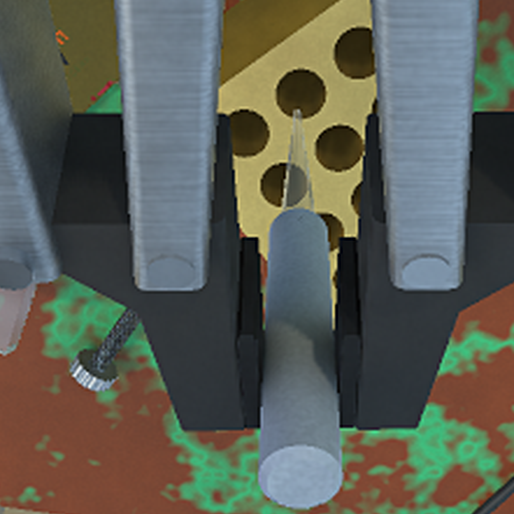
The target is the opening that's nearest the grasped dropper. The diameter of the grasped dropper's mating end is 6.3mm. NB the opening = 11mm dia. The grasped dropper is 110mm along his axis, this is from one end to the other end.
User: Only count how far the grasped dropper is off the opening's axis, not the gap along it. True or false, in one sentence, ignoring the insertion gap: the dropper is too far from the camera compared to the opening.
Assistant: False, it is not too far from the camera.

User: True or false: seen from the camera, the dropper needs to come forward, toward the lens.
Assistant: False

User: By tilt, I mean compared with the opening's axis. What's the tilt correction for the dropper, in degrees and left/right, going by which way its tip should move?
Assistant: 3° left

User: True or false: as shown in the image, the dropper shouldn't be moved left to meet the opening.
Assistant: True

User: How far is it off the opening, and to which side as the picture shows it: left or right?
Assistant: 1.3 mm to the left

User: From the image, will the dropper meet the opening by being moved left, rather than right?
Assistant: No
